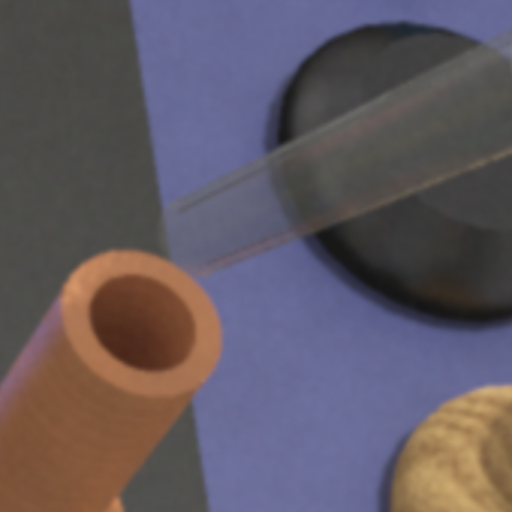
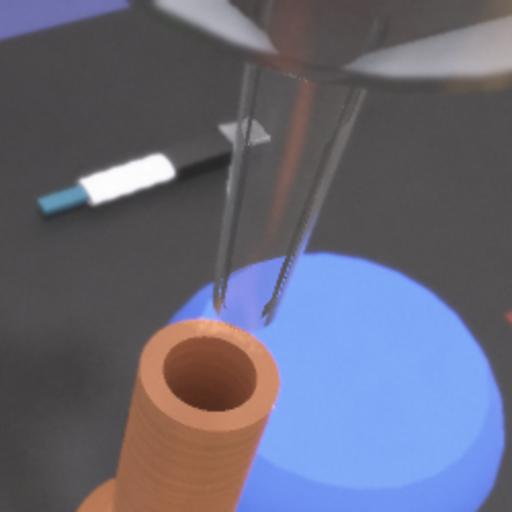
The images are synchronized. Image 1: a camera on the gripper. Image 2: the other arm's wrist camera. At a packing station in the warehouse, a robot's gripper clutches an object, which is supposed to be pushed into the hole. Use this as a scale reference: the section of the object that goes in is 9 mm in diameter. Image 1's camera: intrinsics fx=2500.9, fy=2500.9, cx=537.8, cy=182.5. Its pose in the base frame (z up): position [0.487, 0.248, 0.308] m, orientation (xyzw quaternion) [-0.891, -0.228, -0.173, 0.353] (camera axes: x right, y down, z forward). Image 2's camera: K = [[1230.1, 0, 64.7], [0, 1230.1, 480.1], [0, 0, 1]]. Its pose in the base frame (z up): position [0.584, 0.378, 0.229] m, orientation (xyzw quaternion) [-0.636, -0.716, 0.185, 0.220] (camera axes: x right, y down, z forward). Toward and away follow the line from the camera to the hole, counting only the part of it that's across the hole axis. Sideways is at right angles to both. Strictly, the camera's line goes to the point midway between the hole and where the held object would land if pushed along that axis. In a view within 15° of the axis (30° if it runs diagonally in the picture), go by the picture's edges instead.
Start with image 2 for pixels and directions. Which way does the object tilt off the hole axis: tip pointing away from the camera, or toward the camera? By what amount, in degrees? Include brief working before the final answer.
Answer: If it were straight, the object would be seen about 43° from end-on
It's seen about 23° from end-on
Its top leans 43 - 23 = 20° toward the camera, so its tip points away from the camera
Answer: away, 20°
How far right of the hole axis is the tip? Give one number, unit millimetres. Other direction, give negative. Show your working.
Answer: Tip at (247, 299), hole at (210, 373)
Gap along the axis ≈ 11.8 mm
Pushed straight in, it lands at (225, 369)
Its miss has a component of 13.8 px right
Scale that way ≈ 9.05 px/mm
Offset = 13.8 / 9.05 = 1.5 mm
Answer: 1.5
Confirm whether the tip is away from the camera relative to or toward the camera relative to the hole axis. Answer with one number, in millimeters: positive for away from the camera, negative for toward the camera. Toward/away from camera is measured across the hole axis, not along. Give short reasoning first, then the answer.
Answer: Image 2: tip at (247, 299), hole at (210, 373)
Image 1: tip at (190, 238), hole at (143, 322)
Let g be the gap along the axis, d the offset away from image 2's camera, and s the offset to the right in image 2
s ≈ 1.5 mm
In image 2 it looks 8.3 mm out along the axis: 0.64 g + 0.77 d - 0.01 s = 8.3
In image 1 it looks -0.9 mm across the axis (right is positive): -0.99 d + 0.13 s = -0.9
Solving: g = 11.7 mm, d = 1.1 mm
Answer: 1.1
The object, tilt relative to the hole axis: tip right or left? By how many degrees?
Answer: right, 1°
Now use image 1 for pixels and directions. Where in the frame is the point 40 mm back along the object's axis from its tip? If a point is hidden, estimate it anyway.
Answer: (493, 100)
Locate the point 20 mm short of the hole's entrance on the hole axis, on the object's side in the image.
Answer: (225, 205)
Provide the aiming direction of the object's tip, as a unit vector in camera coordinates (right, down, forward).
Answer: [-0.69, 0.29, 0.66]
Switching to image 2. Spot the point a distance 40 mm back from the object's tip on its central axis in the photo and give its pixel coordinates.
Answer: (304, 80)
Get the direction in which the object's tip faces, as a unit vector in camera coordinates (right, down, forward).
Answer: [0.04, 0.25, 0.97]
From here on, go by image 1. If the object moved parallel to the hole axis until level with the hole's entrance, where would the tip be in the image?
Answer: (143, 305)
